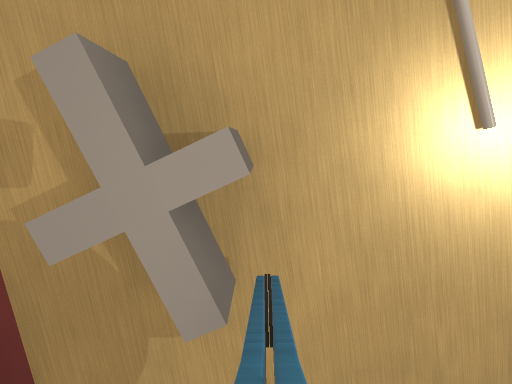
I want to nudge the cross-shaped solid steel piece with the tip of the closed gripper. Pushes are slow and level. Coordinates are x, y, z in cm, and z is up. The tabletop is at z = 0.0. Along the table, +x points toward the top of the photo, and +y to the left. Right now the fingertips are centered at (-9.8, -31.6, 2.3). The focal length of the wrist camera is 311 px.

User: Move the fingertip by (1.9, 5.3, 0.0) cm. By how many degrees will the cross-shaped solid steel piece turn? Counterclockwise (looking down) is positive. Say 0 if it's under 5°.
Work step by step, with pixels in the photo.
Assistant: The push goes from (267, 284) to (116, 231).
In the photo, it goes mostly left.
The center of mass is at (153, 190). Projected to the push's height, it's at (147, 193).
The push's line passes below the center of mass.
Pushing left, below the center of mass, turns it clockwise.
Answer: -39
